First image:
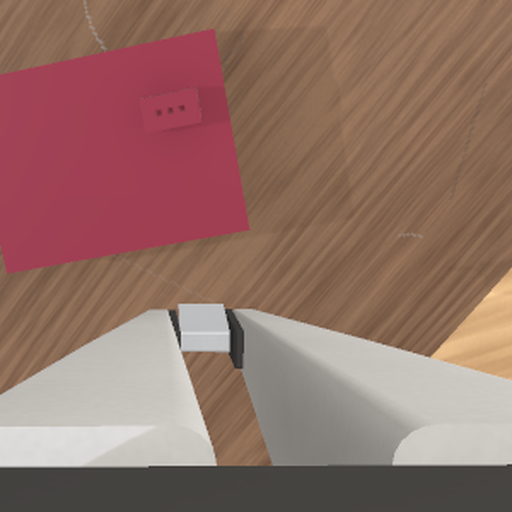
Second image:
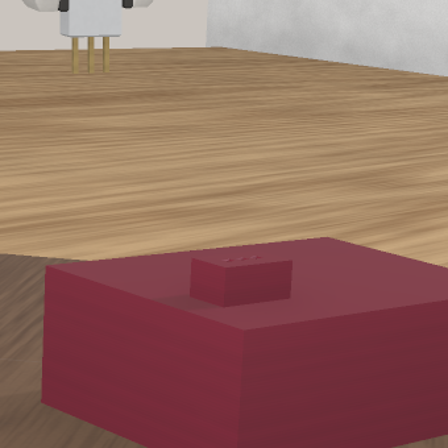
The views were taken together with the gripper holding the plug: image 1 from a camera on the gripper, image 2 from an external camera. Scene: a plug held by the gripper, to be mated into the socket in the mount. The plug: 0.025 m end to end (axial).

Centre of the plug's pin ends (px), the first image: (199, 304)
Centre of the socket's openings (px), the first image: (170, 110)
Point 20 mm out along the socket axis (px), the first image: (165, 116)
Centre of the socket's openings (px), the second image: (242, 258)
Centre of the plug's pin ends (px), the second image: (90, 72)
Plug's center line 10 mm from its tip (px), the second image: (90, 7)
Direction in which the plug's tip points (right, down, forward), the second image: [-0.05, 0.96, 0.26]
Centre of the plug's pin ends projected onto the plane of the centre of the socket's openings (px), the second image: (85, 213)
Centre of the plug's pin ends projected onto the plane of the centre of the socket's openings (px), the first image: (201, 278)
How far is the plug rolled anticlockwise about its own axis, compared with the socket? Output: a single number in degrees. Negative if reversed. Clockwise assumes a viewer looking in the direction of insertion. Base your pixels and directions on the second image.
-10.9
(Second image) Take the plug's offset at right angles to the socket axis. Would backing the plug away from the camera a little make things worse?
Yes
